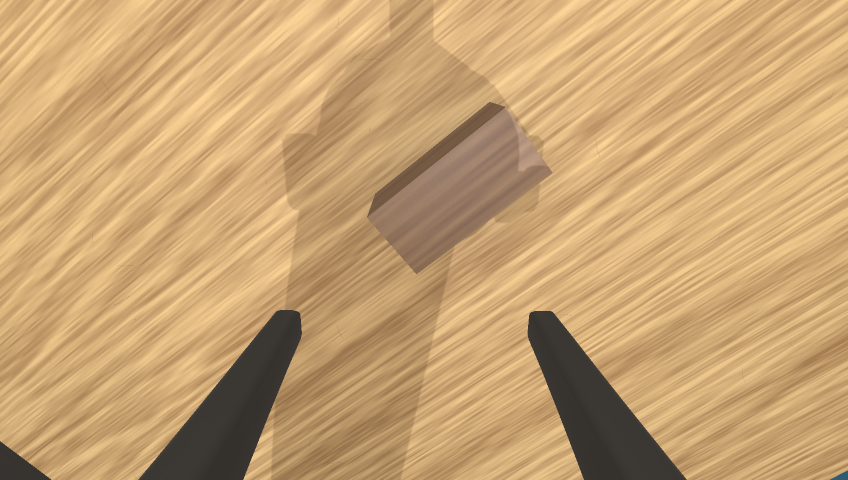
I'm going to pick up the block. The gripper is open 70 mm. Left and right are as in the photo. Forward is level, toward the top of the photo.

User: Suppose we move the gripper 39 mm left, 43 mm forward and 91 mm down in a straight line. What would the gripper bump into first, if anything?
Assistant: The block
